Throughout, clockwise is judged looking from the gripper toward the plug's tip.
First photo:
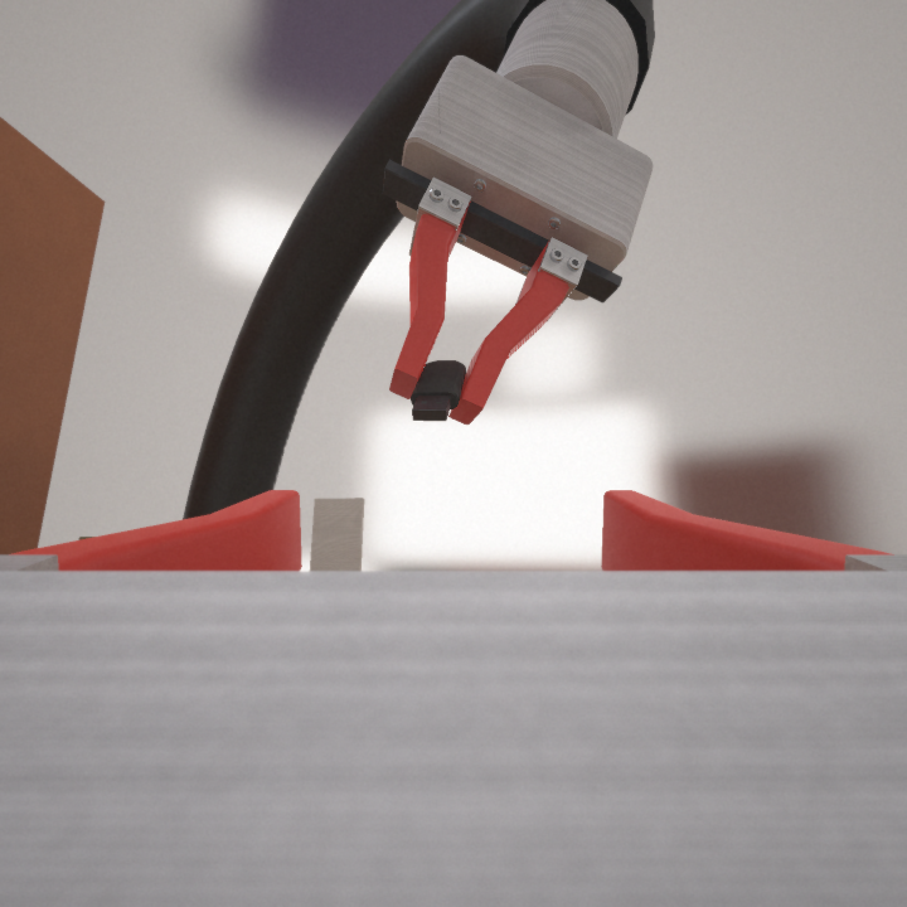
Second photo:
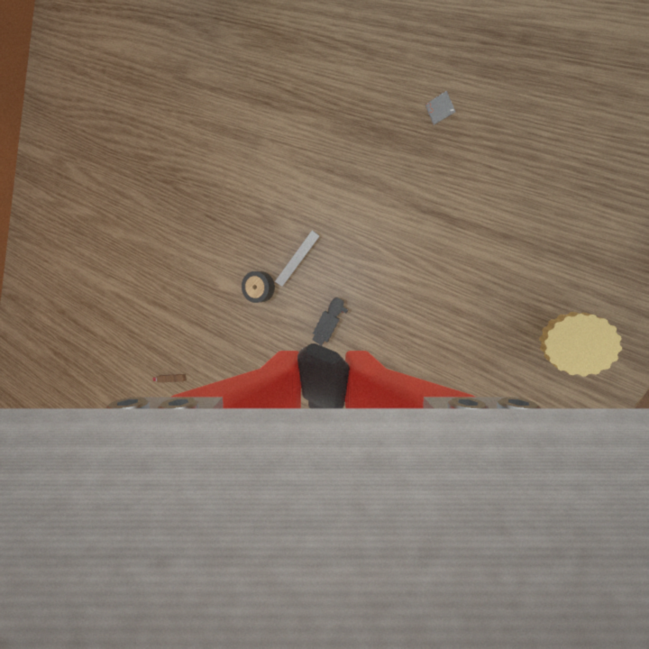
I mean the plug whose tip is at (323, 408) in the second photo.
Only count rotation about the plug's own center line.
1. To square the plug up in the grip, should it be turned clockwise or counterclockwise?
counterclockwise
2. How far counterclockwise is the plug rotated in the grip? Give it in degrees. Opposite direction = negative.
-25
